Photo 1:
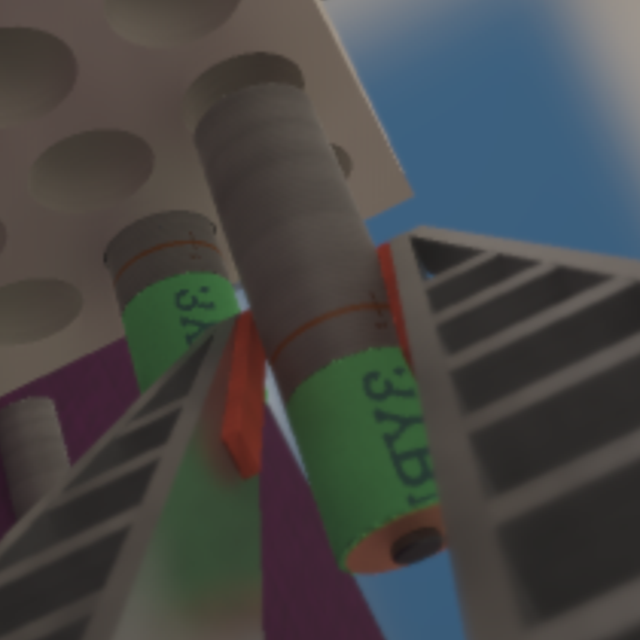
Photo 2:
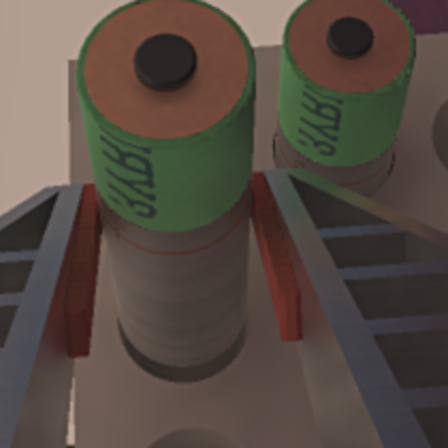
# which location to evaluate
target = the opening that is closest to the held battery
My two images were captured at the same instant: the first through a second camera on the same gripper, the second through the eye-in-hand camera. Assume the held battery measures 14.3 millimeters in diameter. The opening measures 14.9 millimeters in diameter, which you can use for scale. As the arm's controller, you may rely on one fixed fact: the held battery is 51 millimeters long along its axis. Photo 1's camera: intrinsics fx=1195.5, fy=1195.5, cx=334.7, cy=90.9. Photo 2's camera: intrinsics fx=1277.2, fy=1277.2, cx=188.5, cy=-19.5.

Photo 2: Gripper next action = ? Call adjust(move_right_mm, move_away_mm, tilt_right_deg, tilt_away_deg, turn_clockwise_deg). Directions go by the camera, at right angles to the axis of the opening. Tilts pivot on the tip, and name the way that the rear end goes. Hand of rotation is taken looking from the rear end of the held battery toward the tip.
adjust(0.0, 0.0, 0, 0, 0)

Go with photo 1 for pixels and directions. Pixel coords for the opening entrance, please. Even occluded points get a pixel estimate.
(243, 98)

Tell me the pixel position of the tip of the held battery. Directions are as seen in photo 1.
(253, 124)

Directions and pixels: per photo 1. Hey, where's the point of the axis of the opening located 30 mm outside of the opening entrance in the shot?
(326, 312)

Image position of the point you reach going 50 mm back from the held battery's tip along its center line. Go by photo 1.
(414, 539)

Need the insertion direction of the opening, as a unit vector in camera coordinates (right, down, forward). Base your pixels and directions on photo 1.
[-0.33, -0.72, 0.62]

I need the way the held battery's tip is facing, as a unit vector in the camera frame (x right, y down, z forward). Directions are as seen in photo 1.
[-0.33, -0.72, 0.62]

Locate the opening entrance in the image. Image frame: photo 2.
(183, 317)

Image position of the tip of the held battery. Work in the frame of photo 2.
(182, 303)

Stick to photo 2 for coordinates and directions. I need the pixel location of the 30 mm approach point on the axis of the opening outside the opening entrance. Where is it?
(175, 201)

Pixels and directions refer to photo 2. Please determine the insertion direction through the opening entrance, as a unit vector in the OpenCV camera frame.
[0.02, 0.58, 0.81]

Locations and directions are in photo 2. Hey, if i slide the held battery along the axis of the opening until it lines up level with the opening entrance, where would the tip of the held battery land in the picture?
(183, 317)

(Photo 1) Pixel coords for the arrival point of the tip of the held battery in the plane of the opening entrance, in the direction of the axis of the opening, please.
(243, 98)

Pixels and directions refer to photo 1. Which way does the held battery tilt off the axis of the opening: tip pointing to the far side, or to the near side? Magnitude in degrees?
0 degrees
